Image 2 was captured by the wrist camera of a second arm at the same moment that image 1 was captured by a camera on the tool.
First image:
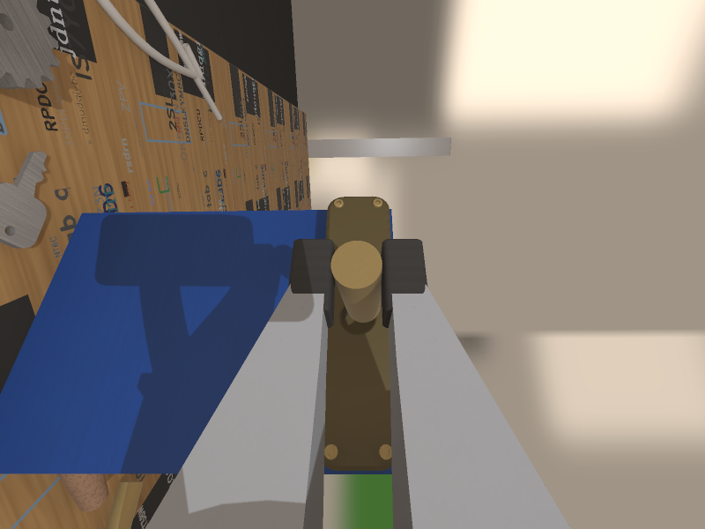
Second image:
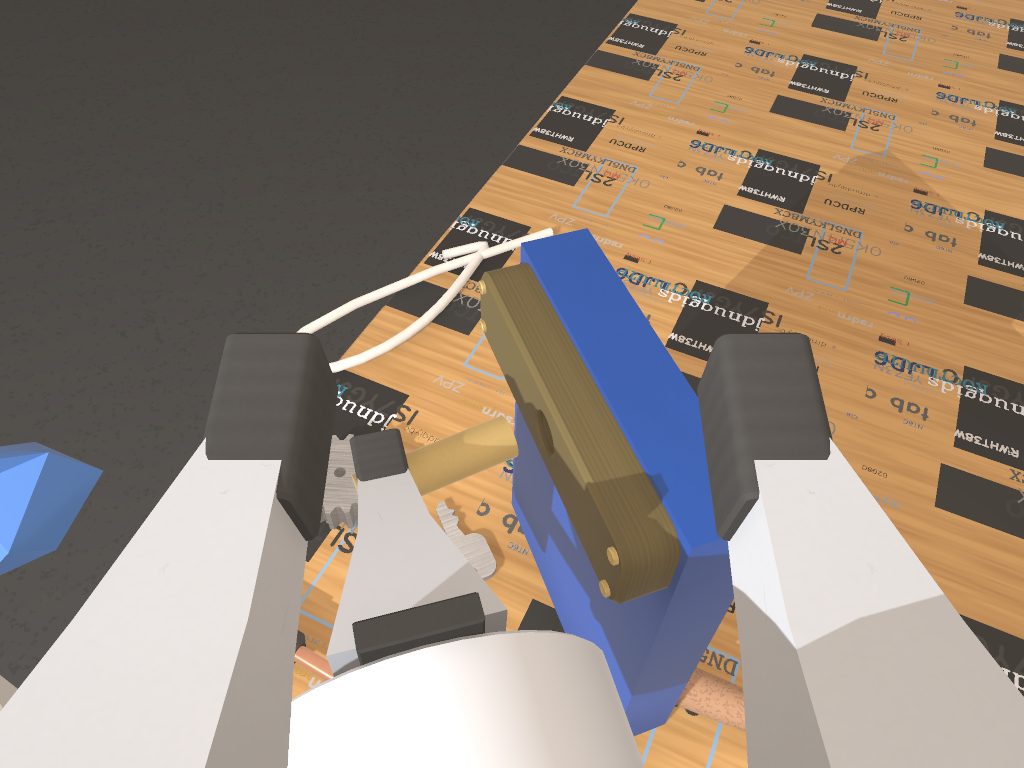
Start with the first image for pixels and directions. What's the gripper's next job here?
Swing the held rod's tail end 2 degrees right and 6 degrees farther from the camera, pivoting on its tip. Move the held rod 2.3 mm left and 0.6 mm closer to the camera. Then push it straight in.
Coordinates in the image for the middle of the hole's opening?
[357, 316]
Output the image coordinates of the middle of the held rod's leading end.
[363, 305]
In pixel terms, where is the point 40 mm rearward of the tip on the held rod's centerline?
[357, 269]
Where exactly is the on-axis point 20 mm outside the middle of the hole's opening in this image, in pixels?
[356, 298]
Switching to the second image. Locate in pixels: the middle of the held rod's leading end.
[508, 436]
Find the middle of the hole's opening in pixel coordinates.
[544, 432]
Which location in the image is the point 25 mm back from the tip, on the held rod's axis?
[426, 469]
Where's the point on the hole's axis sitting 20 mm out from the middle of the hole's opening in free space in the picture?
[477, 451]
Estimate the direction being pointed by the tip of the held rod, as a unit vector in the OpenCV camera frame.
[0.90, -0.34, 0.28]
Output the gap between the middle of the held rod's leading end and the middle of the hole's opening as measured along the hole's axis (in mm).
10.5 mm
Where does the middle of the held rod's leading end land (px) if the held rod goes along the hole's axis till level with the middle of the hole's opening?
[543, 426]
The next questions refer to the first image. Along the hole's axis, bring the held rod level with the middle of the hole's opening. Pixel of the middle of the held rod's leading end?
[363, 314]
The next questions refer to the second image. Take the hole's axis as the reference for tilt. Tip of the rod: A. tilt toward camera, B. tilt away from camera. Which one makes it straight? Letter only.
A
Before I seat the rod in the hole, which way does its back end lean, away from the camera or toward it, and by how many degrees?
Toward the camera, by 2 degrees.
